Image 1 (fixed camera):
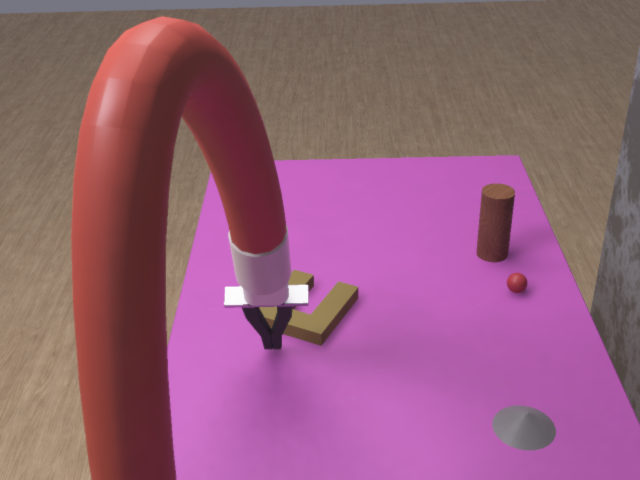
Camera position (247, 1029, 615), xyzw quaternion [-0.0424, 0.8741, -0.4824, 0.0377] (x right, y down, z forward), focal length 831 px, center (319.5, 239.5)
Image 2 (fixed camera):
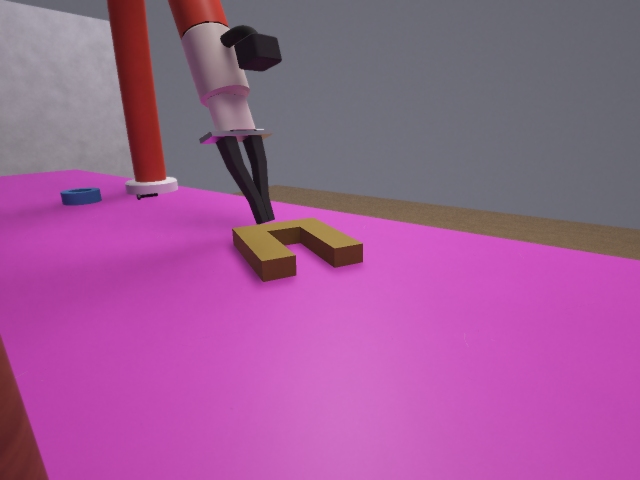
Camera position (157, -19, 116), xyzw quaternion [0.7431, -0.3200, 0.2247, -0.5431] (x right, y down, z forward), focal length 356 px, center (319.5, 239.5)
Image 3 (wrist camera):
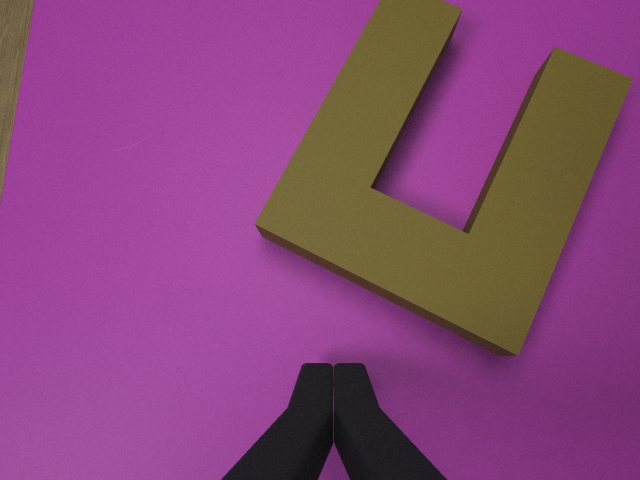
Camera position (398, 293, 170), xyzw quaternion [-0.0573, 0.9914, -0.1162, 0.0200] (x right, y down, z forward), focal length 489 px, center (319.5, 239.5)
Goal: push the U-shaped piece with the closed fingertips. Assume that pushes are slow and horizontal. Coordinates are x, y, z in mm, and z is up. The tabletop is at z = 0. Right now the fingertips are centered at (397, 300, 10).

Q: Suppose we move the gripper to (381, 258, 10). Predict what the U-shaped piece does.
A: It slides along with almost no turn.

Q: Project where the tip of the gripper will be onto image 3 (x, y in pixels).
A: (397, 255)

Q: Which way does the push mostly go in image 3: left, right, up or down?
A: up

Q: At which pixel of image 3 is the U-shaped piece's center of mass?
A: (436, 172)

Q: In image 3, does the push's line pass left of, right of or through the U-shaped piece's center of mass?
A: Through it
